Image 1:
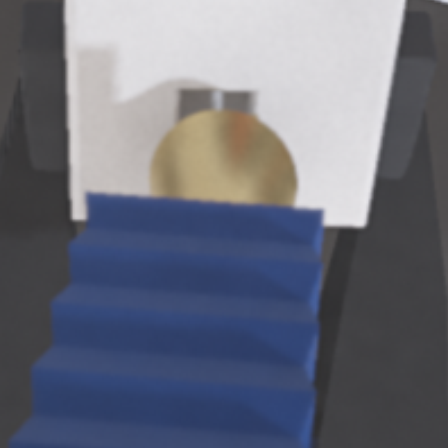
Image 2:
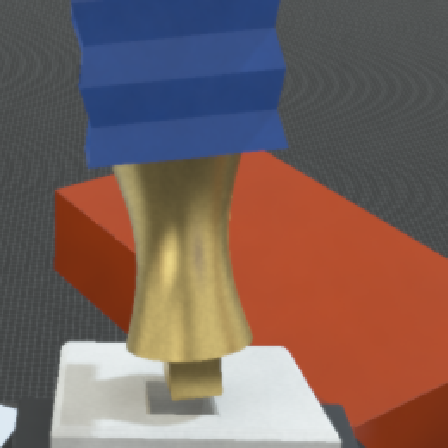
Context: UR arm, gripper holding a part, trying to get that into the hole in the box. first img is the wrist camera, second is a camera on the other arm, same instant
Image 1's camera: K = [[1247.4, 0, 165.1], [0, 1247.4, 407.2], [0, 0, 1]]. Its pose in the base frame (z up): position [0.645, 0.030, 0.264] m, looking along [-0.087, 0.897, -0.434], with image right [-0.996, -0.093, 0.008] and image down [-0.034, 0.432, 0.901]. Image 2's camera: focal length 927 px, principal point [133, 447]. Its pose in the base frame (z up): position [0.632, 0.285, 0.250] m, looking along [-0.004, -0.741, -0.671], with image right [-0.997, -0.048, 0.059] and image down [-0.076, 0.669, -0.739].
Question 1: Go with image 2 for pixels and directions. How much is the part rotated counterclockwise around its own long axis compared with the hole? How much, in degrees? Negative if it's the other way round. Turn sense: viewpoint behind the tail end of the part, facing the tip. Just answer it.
2
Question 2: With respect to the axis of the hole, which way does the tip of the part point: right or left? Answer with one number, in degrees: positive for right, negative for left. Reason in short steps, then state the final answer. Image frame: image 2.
Tip at [192, 384]
50 mm back along its center line: [167, 45]
If it were straight, that would be at [213, 44]
The difference has a component of 46.0 px left
At about 7.2 px/mm, that's 46.0 / 7.2 = 6.4 mm
Its tail end leans asin(6.4 / 50) = 7° that way, so its tip points right
Answer: 7
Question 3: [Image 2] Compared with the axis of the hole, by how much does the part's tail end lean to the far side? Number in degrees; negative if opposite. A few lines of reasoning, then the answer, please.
If it were straight, the part would be seen about 70° from end-on
It's seen about 72° from end-on
Its tail end leans 72 - 70 = 2° to the far side, so its tip points to the near side
Answer: 2
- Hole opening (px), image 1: [213, 143]
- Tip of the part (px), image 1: [227, 155]
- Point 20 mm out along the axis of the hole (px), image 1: [217, 233]
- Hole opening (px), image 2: [179, 395]
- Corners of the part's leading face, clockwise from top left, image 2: [164, 374], [209, 370], [221, 395], [172, 400]
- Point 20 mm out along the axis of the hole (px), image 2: [186, 272]
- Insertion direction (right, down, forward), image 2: [-0.03, 0.91, 0.41]
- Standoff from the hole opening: 2.0 mm
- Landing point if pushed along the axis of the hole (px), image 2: [191, 396]
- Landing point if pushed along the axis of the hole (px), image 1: [227, 147]
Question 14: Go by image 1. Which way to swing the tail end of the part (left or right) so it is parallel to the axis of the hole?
Right
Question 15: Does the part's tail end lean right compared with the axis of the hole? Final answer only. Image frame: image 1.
No
